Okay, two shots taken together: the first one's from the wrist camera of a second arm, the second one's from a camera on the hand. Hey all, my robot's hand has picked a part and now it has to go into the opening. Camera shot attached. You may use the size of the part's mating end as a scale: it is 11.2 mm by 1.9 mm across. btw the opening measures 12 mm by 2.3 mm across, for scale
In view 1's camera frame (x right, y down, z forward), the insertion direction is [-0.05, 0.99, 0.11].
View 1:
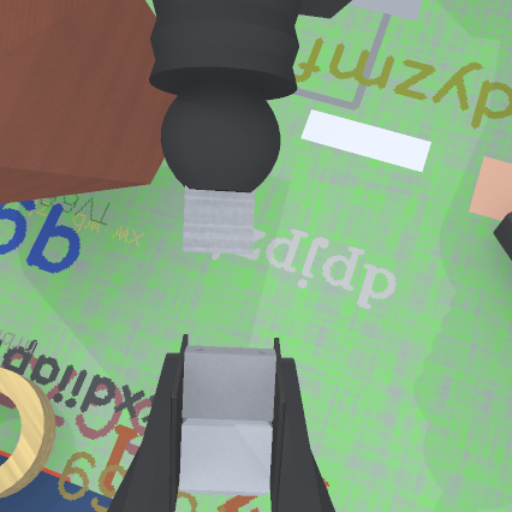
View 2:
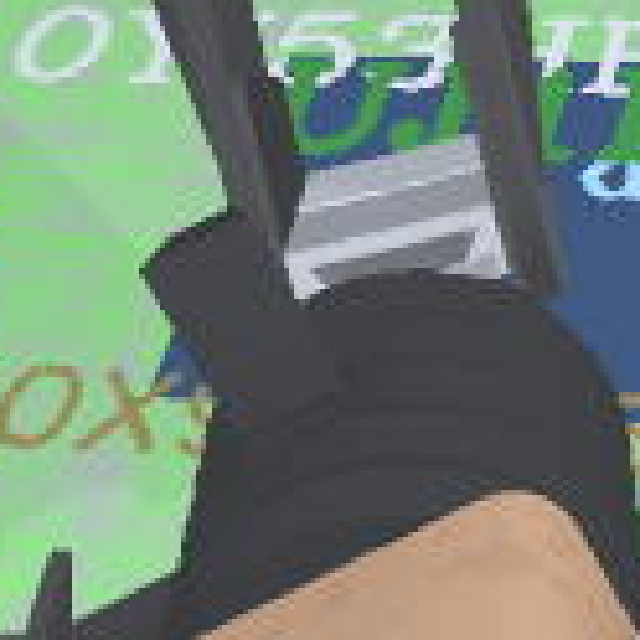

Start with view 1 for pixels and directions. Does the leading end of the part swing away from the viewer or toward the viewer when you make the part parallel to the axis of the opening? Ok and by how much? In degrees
Away, 4°
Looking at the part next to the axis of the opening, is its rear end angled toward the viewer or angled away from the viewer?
Away
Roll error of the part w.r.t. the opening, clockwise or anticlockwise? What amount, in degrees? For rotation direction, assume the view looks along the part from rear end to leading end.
Anticlockwise, 13°
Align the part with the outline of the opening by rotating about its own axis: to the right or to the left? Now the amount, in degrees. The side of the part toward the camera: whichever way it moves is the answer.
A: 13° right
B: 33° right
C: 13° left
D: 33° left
C
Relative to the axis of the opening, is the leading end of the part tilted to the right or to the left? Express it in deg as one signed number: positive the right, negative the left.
0
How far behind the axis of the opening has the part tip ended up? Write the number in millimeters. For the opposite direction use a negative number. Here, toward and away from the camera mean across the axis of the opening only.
-1.4
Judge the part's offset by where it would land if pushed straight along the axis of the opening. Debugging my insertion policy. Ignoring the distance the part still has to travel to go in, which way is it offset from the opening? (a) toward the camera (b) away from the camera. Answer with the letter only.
a
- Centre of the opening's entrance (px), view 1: [230, 350]
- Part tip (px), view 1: [216, 253]
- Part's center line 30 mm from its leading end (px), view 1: [224, 61]
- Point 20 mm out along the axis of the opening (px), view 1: [236, 228]
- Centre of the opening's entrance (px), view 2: [396, 263]
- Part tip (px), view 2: [424, 301]
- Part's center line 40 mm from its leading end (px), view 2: [413, 584]
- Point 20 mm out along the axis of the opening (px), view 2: [382, 352]
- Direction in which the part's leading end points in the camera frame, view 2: [-0.03, -0.30, 0.95]
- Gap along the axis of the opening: 16.0 mm
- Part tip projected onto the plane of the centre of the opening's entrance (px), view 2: [432, 234]
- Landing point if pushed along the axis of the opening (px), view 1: [212, 352]
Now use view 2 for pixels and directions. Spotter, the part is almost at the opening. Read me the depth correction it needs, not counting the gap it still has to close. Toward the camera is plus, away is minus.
-2.5 mm
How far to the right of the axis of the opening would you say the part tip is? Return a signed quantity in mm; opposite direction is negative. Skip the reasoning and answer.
2.1
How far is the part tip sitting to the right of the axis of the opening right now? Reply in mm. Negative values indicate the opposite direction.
2.1
